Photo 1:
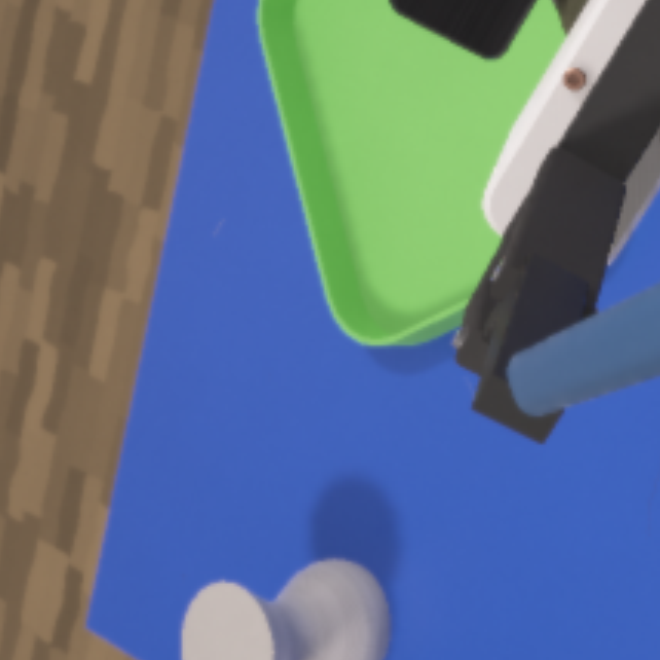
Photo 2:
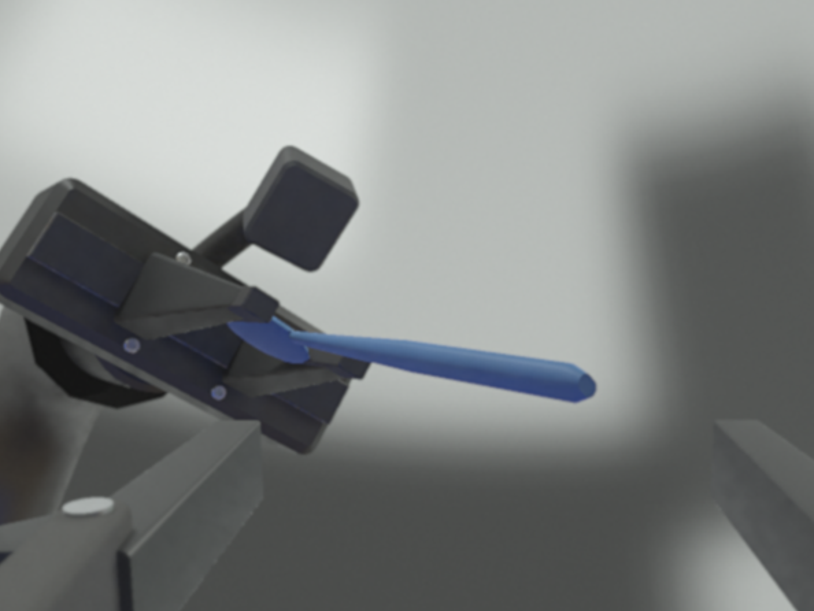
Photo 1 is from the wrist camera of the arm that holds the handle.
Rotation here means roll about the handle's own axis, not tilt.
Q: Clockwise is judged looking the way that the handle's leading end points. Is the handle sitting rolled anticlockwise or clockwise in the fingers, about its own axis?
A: anticlockwise

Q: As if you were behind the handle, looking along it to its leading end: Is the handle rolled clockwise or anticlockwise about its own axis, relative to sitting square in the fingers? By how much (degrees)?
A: 11° anticlockwise
